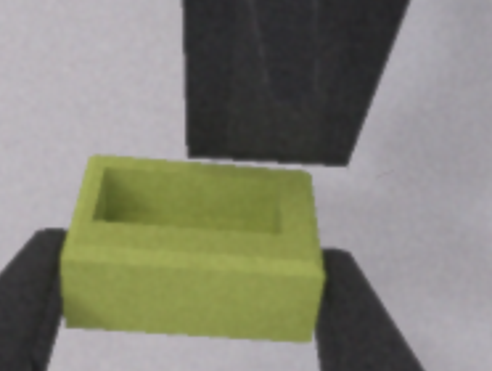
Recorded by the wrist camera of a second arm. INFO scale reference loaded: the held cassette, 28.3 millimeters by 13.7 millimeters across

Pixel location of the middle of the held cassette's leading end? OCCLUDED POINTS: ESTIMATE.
[267, 131]
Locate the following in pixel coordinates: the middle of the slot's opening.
[190, 199]
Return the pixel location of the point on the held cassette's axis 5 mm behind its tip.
[269, 117]
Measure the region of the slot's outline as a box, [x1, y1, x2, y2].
[91, 167, 282, 234]
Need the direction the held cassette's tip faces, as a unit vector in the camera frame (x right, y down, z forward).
[-0.06, 0.35, 0.94]
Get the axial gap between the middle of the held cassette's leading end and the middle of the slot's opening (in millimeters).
5.0 mm
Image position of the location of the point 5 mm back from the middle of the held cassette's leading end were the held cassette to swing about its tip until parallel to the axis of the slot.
[270, 106]
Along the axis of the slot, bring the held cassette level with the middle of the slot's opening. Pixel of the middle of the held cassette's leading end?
[264, 155]
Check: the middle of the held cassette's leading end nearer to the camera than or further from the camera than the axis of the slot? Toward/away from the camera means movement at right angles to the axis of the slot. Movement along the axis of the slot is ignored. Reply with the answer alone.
further
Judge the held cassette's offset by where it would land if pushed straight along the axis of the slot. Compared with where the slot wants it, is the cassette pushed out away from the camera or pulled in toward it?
Pushed out
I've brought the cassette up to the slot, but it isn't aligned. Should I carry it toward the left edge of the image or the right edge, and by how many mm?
The left edge, 12.1 mm
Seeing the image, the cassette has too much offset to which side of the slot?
The right
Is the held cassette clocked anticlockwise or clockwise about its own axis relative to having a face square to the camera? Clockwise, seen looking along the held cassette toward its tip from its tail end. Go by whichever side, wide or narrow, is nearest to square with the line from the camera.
anticlockwise
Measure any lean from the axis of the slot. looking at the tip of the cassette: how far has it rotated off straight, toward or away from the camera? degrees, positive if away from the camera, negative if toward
+31.0°
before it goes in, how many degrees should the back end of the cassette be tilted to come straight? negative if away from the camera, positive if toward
-31.0°
